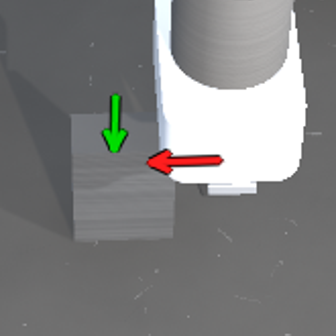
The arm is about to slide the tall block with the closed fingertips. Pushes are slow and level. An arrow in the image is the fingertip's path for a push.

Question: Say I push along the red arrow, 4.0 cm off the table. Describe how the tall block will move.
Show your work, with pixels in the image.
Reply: The push goes from [218, 160] to [151, 162].
In the image, it goes mostly left.
The center of mass is at [123, 177]. Projected to the push's height, it's at [123, 164].
The push's line passes through the center of mass.
Pushing left, through the center of mass, slides it with almost no turn.
Answer: It slides along with almost no turn.
